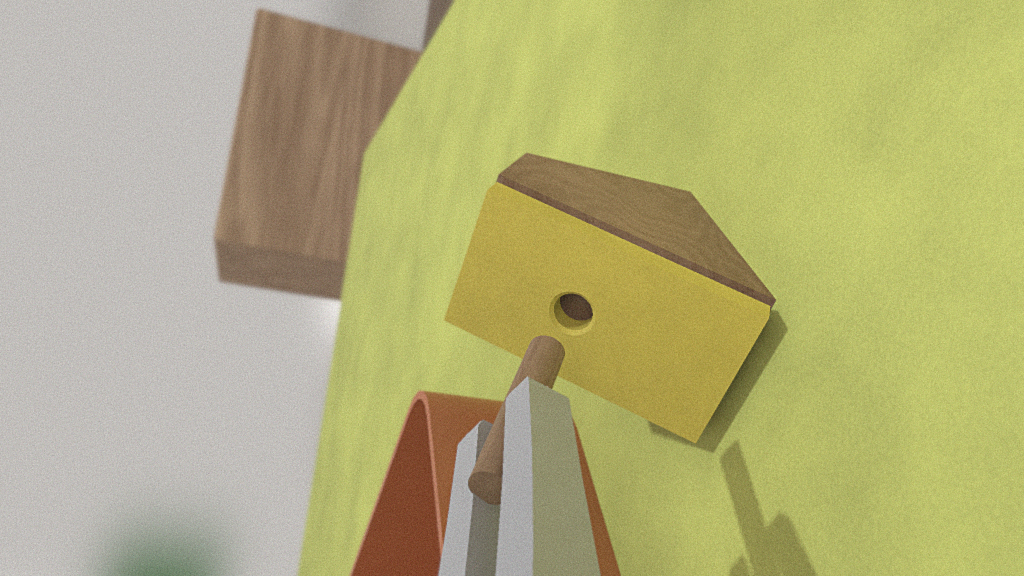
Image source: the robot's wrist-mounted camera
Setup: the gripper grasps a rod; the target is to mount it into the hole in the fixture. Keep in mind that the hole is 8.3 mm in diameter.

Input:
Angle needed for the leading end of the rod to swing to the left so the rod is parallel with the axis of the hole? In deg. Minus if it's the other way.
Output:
-2.3
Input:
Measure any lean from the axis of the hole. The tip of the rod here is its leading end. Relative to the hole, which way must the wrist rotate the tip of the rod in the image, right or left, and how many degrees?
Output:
Right, 2.3 degrees
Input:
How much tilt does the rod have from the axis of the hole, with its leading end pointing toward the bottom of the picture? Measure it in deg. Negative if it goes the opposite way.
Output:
-9.0
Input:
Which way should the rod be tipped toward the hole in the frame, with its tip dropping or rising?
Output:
dropping
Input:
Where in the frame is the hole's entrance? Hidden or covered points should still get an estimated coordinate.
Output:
(572, 313)
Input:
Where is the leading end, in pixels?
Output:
(546, 350)
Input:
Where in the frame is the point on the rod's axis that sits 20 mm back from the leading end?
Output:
(517, 421)
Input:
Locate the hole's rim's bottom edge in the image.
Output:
(571, 331)
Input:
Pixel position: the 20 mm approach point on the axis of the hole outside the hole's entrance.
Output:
(543, 359)
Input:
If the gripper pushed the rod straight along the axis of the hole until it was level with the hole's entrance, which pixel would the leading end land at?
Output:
(570, 313)
